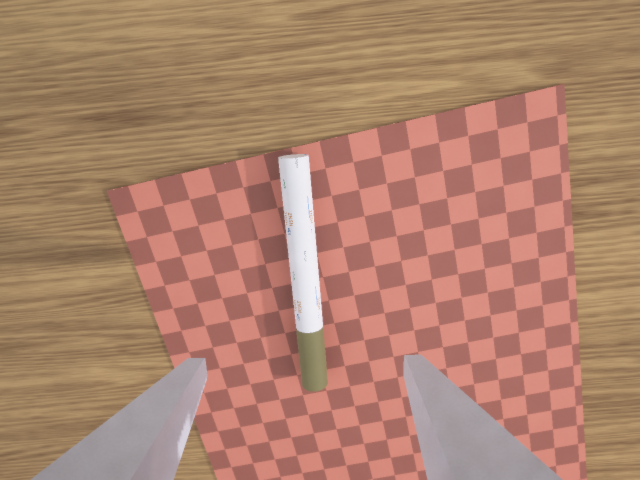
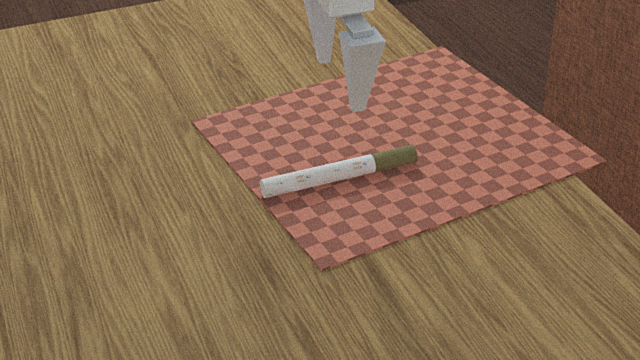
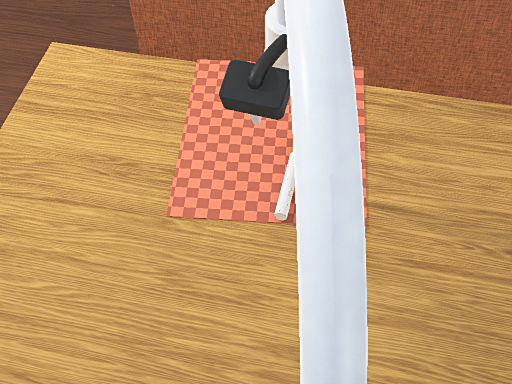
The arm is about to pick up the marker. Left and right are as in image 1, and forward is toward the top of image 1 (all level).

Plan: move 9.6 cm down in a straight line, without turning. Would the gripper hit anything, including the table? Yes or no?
Yes
